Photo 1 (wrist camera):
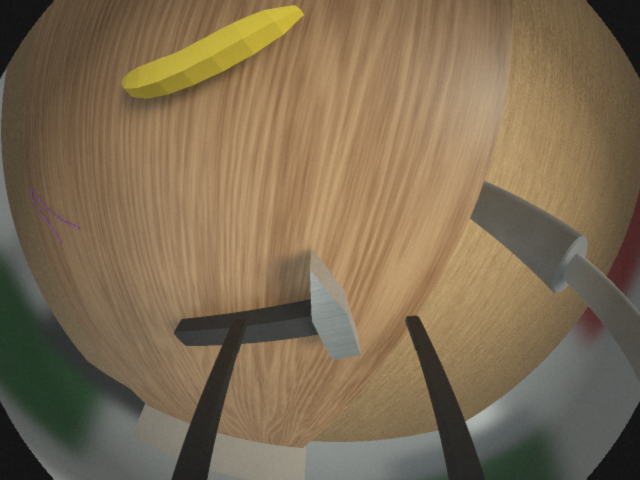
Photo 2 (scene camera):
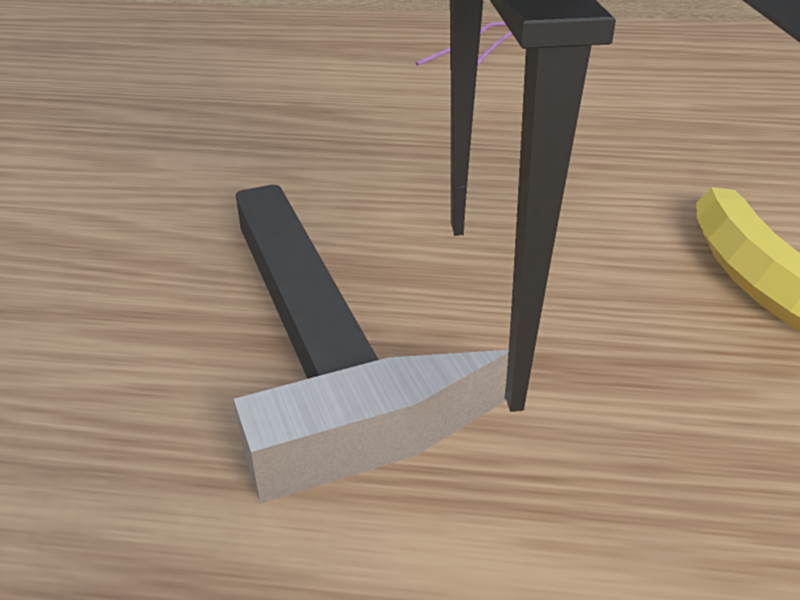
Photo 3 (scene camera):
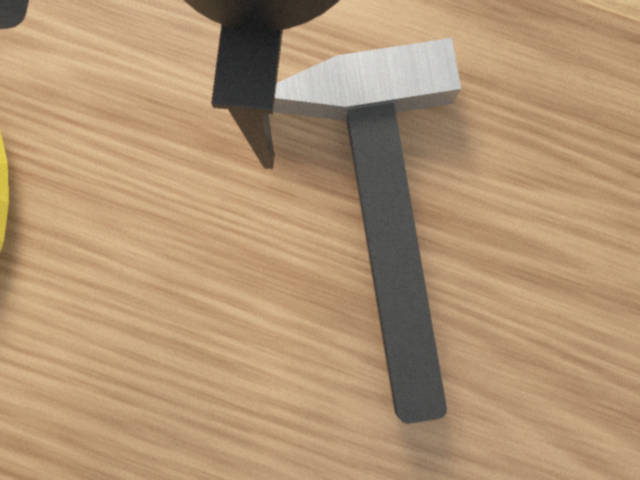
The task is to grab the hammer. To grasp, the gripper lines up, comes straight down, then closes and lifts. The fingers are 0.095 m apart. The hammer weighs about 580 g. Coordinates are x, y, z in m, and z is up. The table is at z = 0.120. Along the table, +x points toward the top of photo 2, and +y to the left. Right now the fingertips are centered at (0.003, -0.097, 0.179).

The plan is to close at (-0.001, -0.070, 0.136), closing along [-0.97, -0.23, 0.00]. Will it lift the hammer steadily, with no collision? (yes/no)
yes
